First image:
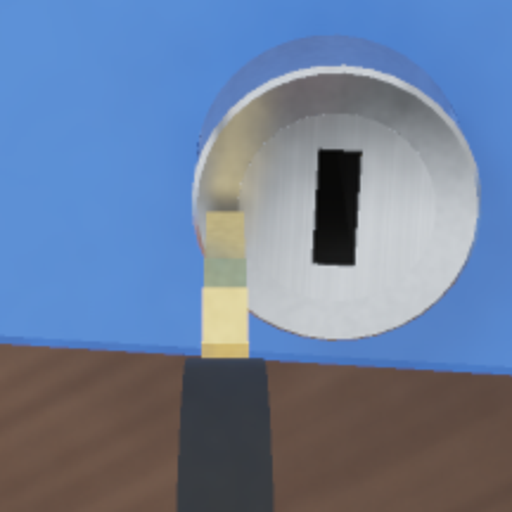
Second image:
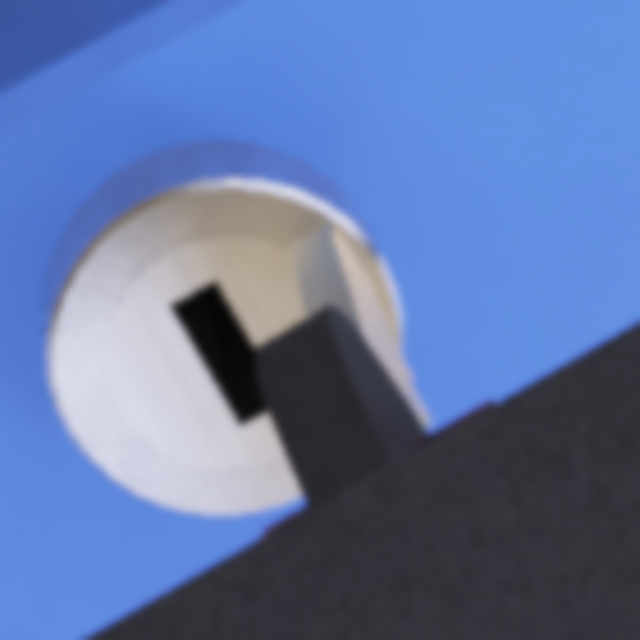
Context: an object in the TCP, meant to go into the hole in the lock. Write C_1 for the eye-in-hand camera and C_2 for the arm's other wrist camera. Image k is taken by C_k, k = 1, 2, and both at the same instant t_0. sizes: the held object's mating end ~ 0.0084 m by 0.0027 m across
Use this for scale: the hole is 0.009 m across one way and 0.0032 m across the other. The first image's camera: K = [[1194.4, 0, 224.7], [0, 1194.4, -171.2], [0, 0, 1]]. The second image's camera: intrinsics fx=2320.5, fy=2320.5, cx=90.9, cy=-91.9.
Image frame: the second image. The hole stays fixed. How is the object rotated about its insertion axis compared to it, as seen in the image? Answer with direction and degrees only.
counterclockwise 3 degrees
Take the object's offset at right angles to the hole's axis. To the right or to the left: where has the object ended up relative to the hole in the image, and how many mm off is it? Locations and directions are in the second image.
To the right, 8 mm
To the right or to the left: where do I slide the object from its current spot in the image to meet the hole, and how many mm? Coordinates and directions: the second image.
To the left, 8 mm
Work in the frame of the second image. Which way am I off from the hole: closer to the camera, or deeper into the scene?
Closer to the camera.
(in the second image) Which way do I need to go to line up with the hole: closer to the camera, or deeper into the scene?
Deeper into the scene.
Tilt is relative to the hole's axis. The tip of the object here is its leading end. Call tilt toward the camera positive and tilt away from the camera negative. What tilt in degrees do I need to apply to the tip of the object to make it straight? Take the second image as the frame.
+2°
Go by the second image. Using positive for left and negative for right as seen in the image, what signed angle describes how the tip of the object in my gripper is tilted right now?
-2°
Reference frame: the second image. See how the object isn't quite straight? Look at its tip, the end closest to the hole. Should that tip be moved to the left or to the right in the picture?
Left
